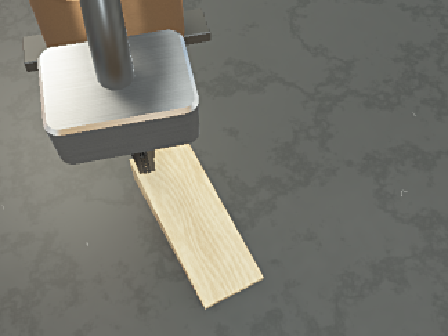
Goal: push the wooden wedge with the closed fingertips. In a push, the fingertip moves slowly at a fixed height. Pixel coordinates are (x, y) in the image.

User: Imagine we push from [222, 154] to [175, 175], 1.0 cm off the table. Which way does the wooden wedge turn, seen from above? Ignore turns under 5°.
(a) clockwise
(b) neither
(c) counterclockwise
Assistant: c
